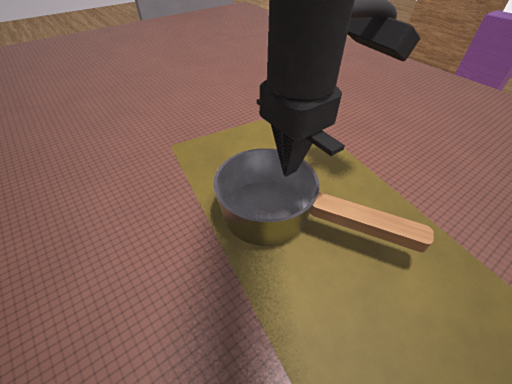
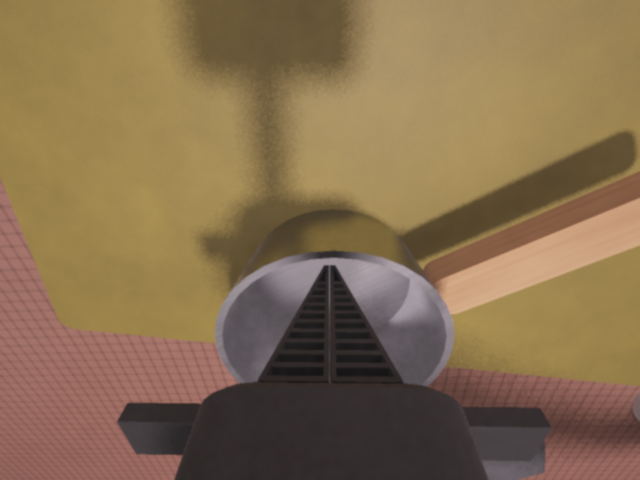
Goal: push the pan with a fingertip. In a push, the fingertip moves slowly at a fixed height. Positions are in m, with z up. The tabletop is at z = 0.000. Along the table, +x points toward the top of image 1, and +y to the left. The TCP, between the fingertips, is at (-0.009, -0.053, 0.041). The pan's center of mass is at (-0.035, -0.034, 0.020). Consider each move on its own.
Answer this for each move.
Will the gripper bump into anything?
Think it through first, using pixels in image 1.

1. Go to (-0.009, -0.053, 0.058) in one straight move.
Path of the gripper's tip: (289, 173) to (291, 161)
Height above the table: 0.041 m to 0.058 m
Nothing is in the way.
Answer: No.

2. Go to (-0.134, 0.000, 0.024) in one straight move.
Path of the gripper's tip: (289, 173) to (240, 283)
Height above the table: 0.041 m to 0.024 m
After 0.069 m, a finger hits the pan at (264, 219).
Answer: Yes.
